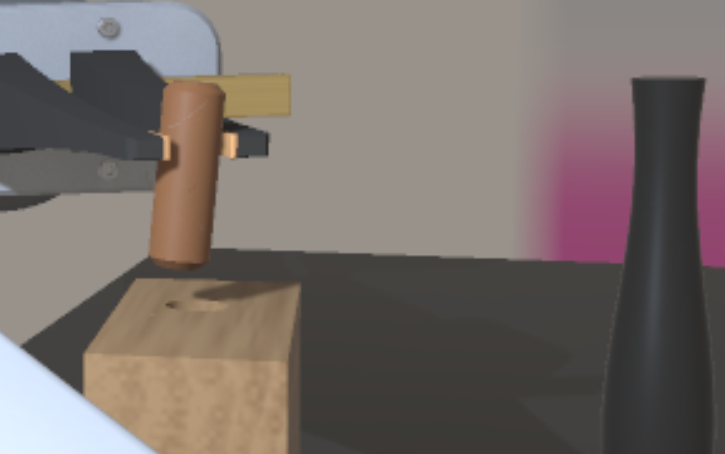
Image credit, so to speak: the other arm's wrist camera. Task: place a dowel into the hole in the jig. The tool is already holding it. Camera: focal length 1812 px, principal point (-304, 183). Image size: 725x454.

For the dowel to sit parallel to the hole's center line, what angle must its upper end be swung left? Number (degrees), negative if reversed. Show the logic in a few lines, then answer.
Tip at (178, 266)
30 mm back along its center line: (193, 101)
If it were straight, that would be at (178, 100)
The difference has a component of 15.2 px right
At about 5.8 px/mm, that's 15.2 / 5.8 = 2.6 mm
Its upper end leans asin(2.6 / 30) = 5° that way, so its tip points left
So: 5
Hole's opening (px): (197, 305)
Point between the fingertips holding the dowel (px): (201, 147)
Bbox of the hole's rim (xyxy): [165, 299, 230, 311]
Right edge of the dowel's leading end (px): (199, 268)
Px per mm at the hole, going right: 5.7
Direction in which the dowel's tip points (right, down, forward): [-0.06, 0.99, 0.11]
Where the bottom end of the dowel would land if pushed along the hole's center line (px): (178, 306)
